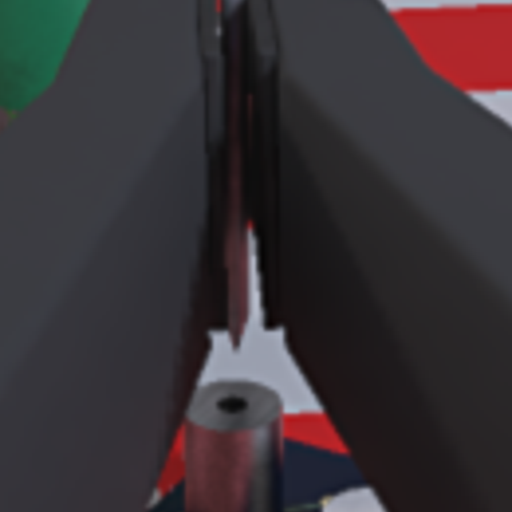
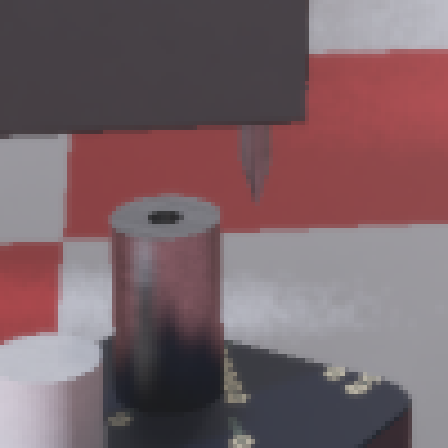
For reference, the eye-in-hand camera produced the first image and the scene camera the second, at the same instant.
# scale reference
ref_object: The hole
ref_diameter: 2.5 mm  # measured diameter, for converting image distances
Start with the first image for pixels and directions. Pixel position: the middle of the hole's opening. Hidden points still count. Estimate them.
[232, 404]
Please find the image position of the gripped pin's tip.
[236, 350]
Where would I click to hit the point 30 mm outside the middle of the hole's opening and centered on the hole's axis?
[226, 45]
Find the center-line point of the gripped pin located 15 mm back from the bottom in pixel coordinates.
[235, 184]
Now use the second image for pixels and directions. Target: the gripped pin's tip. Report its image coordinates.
[256, 202]
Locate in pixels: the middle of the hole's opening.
[165, 217]
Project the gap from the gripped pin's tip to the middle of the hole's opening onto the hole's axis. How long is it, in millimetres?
1 mm
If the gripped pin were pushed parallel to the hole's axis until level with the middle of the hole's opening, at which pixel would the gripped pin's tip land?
[257, 218]
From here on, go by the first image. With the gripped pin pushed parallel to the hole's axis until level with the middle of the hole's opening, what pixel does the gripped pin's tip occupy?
[236, 363]
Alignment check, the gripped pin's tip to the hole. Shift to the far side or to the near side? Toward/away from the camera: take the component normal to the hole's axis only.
near side
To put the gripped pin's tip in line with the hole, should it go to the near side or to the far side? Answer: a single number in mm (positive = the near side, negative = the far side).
+7
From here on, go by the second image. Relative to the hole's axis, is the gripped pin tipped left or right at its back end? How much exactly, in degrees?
0°
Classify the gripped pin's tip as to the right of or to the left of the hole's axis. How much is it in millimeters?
right, 7 mm
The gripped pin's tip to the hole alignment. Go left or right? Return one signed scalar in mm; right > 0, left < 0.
-7
